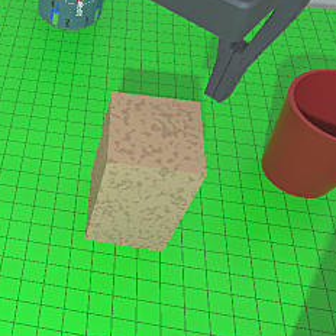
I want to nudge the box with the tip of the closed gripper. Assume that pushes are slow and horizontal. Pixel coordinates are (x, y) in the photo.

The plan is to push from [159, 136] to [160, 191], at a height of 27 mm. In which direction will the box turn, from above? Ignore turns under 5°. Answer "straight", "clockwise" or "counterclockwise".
clockwise
